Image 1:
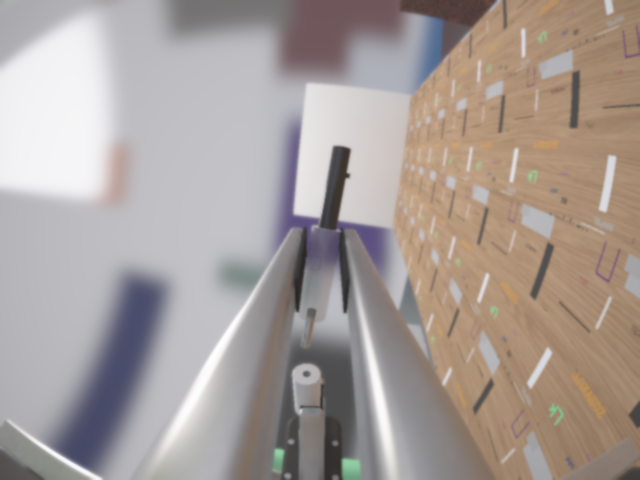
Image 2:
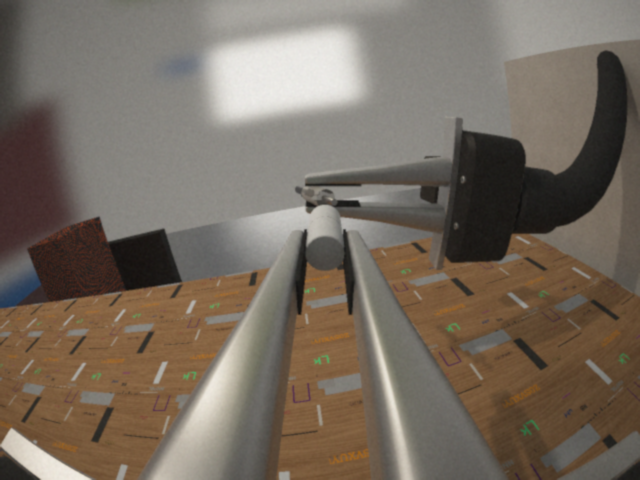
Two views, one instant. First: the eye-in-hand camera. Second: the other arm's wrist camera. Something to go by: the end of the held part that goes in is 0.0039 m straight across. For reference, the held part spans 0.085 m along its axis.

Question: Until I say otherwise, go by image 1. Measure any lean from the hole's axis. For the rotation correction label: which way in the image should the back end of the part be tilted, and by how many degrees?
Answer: Left, 10°
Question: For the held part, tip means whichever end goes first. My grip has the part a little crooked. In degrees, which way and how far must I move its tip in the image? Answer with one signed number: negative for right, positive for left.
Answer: -10°
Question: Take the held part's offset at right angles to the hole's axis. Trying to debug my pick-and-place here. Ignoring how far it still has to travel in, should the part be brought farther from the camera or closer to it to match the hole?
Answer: Farther
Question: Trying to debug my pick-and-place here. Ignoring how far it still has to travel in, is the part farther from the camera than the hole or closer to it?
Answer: Closer
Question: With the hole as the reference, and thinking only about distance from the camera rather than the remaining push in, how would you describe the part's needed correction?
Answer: Further from the camera
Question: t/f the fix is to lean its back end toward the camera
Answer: true
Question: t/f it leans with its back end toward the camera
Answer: false
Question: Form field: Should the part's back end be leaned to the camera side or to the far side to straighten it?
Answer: The back end should be leaned 18° to the camera side.
